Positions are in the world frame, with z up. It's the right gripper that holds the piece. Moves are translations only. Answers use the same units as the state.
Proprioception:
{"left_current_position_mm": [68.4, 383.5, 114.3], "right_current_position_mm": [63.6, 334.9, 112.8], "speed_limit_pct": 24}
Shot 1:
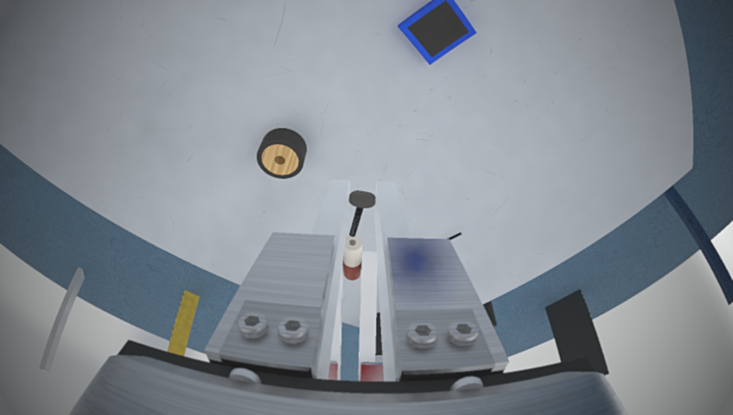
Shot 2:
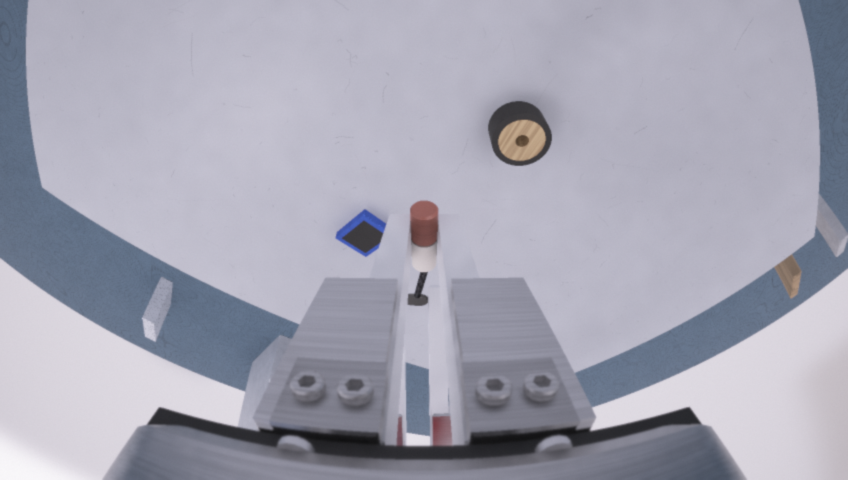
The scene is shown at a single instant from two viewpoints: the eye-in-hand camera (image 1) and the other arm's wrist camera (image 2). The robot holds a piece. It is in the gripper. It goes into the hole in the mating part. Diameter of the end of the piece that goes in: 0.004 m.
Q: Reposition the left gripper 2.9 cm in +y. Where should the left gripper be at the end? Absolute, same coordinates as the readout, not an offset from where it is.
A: [68.4, 412.5, 114.3]
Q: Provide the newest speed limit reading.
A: 24%
